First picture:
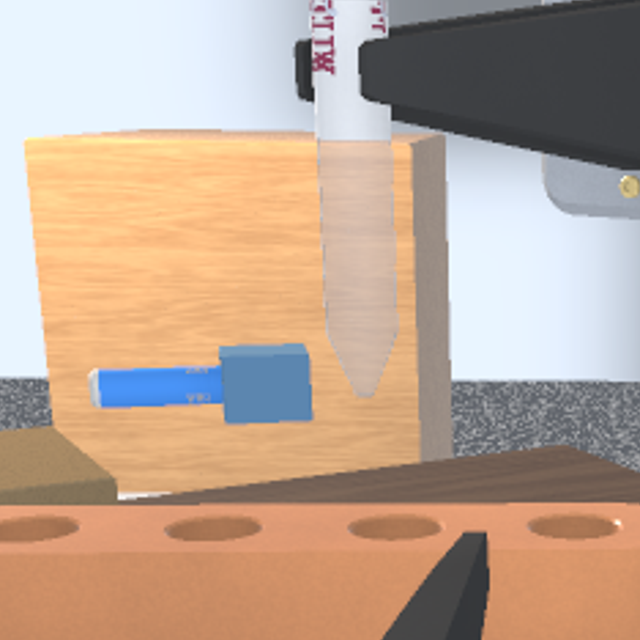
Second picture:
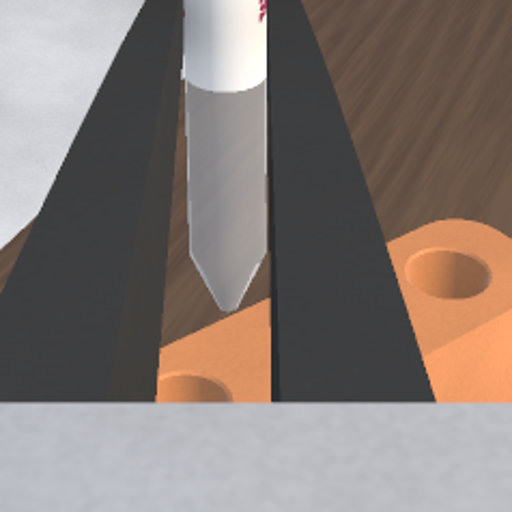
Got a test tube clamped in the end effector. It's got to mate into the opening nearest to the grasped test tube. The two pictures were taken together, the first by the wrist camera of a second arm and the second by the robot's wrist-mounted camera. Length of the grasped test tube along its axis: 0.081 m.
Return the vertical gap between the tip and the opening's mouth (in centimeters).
2.07

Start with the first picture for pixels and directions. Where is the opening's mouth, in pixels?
(396, 526)

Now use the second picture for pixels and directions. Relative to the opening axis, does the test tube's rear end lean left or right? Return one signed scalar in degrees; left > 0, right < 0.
0

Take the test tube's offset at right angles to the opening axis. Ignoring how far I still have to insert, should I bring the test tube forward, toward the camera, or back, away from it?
I should bring it back.

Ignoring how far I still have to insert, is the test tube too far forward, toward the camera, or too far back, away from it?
It's too far forward.

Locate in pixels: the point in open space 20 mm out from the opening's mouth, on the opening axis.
(180, 302)

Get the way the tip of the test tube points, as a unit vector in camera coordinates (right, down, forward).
[0.00, 0.91, 0.42]

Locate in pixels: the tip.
(228, 305)

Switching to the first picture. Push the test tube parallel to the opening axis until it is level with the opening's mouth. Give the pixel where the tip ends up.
(369, 517)

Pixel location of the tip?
(364, 395)

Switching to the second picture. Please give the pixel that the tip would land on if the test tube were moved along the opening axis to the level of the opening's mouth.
(229, 411)

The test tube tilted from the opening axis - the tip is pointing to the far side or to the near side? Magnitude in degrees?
0°

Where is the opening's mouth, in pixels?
(183, 404)

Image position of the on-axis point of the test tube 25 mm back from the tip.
(226, 165)

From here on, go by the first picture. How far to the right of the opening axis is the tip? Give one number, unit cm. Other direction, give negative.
-0.44

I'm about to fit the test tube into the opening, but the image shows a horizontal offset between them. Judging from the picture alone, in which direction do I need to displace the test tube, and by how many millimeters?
Right, 4.4 mm.
